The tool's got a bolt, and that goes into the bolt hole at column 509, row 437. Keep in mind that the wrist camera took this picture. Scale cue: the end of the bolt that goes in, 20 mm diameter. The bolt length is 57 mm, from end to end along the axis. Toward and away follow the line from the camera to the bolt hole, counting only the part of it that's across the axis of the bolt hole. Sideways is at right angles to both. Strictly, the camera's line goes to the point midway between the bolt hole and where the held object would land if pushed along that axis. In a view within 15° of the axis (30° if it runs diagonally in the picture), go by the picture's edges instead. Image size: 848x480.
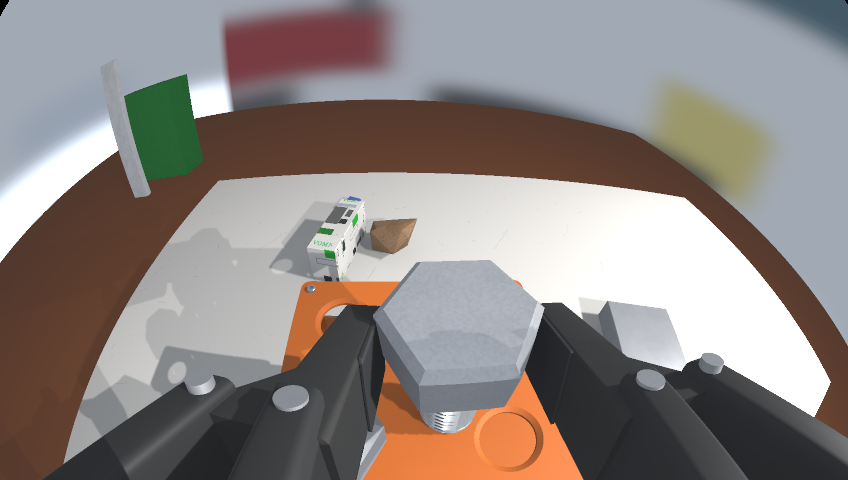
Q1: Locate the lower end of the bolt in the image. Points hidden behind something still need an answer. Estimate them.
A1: [447, 408]
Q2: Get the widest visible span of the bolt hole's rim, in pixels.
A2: 59
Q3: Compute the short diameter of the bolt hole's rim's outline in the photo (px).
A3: 55
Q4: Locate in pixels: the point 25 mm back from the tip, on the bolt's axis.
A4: [452, 378]
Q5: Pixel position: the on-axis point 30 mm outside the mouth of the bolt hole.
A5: [543, 407]
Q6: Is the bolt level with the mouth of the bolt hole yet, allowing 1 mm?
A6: Yes
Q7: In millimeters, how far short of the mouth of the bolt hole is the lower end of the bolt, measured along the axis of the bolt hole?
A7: 0.8 mm
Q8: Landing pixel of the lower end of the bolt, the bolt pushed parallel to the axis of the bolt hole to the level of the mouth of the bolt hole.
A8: [447, 409]
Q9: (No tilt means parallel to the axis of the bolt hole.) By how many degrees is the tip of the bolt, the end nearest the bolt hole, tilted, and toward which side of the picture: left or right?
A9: 3° to the right
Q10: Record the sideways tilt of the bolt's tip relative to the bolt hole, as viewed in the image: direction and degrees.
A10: Right, 3°
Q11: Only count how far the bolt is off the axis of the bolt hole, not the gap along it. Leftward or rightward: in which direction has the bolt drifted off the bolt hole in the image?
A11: Leftward
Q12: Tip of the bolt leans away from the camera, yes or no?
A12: Yes
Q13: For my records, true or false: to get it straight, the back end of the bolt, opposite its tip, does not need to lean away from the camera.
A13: False
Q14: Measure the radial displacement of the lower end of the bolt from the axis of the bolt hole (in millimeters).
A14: 24.6
